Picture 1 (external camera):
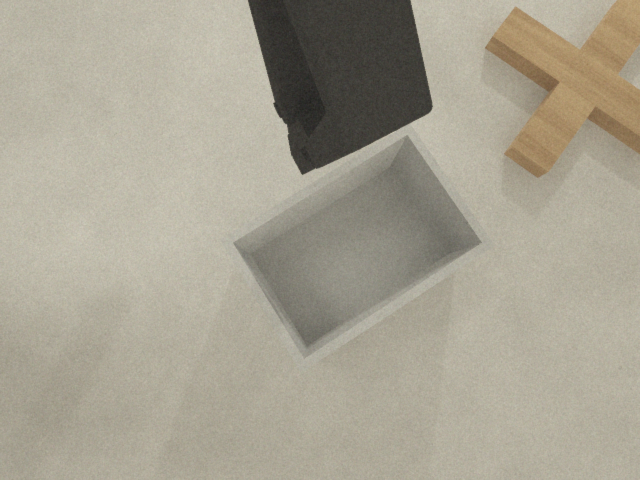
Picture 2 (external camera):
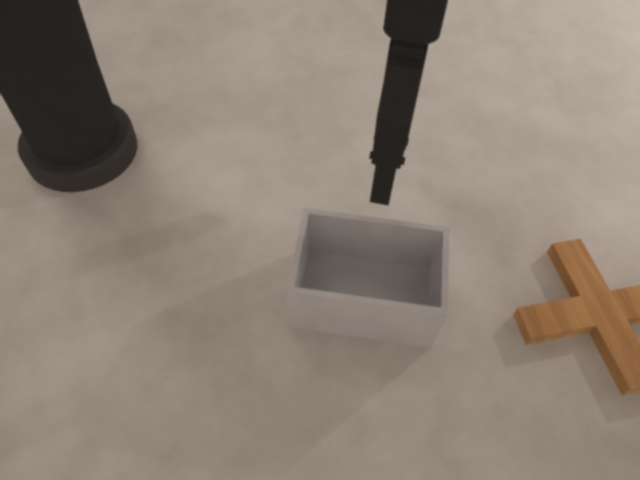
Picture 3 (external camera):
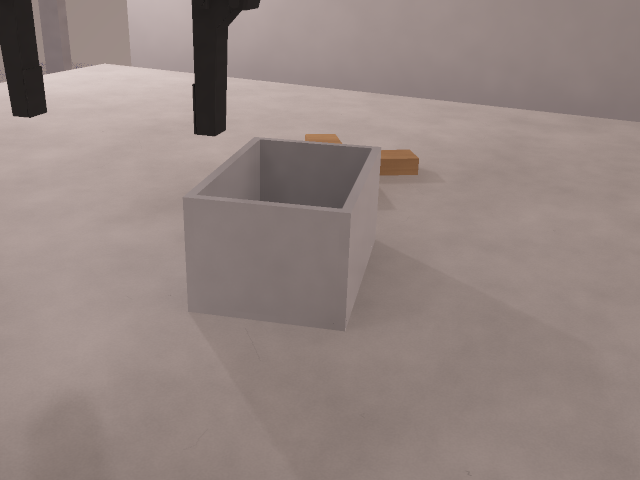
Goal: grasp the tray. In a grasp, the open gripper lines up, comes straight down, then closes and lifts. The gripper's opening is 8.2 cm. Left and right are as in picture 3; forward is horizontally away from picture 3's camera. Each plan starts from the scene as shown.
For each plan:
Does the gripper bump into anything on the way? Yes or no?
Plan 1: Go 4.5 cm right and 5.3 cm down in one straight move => Yes
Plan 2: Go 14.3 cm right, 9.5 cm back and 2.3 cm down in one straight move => Yes
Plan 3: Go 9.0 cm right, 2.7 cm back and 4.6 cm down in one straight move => Yes
